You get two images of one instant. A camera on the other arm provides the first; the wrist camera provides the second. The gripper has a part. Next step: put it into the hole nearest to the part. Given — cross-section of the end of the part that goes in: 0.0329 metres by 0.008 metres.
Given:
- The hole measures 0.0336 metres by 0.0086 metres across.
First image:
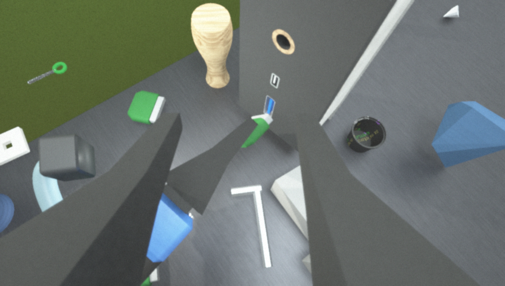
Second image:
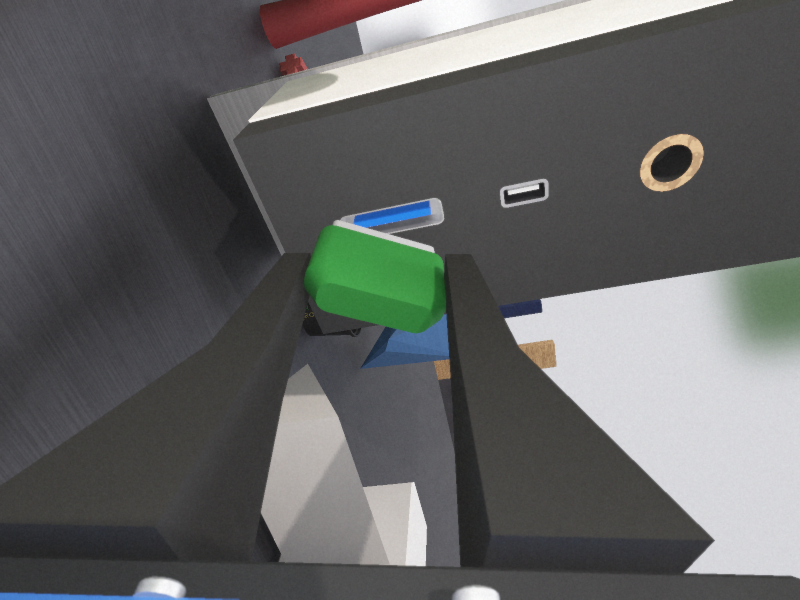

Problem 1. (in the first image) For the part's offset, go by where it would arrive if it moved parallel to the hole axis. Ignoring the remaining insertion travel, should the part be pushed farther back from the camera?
No.
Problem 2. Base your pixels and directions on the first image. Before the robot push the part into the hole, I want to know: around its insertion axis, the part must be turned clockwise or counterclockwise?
Counterclockwise
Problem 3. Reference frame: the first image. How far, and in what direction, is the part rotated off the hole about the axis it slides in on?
30 degrees clockwise
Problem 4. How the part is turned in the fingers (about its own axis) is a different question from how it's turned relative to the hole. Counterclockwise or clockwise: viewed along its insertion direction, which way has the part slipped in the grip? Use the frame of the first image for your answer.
It has slipped clockwise in the grip.
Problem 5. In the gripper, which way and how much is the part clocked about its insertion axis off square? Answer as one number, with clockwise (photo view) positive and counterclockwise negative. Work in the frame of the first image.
18°
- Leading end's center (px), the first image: [262, 118]
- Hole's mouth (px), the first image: [269, 107]
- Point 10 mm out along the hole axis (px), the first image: [262, 114]
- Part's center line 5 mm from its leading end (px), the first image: [258, 121]
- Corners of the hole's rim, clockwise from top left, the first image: [267, 95], [274, 101], [270, 118], [263, 113]
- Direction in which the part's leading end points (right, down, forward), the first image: [0.66, -0.69, 0.30]
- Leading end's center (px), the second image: [382, 243]
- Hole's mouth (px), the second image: [391, 220]
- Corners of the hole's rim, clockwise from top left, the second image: [339, 218], [439, 198], [443, 221], [347, 240]
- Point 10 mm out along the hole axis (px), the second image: [390, 235]
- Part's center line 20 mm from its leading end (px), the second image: [378, 279]
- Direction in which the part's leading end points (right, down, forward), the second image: [0.03, -0.61, 0.80]
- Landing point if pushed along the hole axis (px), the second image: [384, 226]
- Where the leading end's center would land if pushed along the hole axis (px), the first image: [270, 110]
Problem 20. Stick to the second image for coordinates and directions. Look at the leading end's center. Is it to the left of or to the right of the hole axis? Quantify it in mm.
2 mm left
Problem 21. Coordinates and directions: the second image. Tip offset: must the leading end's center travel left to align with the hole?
No
